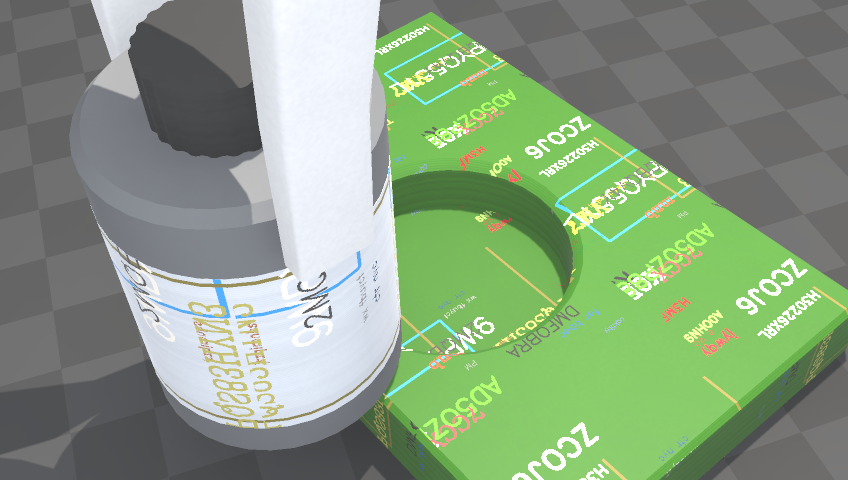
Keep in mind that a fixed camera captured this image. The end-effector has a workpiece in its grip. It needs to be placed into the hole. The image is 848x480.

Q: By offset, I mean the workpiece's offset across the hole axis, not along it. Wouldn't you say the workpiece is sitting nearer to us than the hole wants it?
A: Yes
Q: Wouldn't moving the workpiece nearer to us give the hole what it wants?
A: No
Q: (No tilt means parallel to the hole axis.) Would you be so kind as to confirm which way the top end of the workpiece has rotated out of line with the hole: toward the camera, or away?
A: Toward
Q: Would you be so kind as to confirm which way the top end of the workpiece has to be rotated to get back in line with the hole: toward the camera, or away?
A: Away
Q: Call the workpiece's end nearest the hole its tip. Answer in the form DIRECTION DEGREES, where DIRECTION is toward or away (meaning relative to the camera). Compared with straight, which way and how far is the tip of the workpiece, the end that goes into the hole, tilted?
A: away 2.4
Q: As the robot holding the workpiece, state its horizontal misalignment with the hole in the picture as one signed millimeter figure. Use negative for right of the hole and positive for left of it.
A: +36 mm
